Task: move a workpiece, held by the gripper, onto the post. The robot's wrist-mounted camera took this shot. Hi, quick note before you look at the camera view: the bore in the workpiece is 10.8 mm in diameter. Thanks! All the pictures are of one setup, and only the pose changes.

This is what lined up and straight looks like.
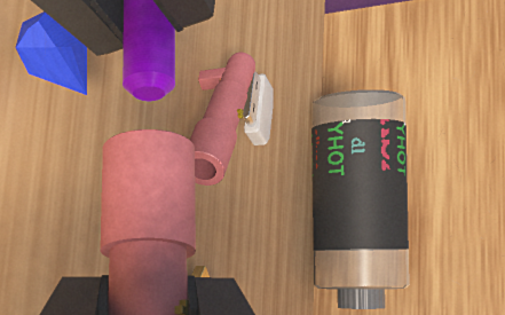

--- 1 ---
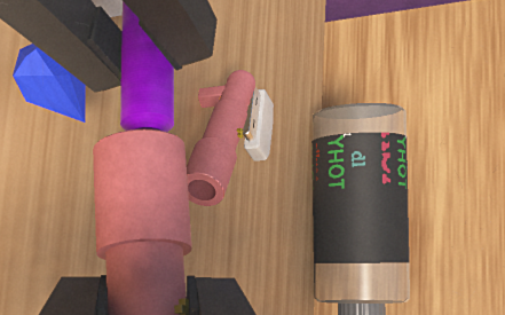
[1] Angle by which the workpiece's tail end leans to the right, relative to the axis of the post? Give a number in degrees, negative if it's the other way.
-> 3
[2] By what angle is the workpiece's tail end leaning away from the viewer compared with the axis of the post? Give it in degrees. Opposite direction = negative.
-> 1
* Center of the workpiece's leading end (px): (138, 147)
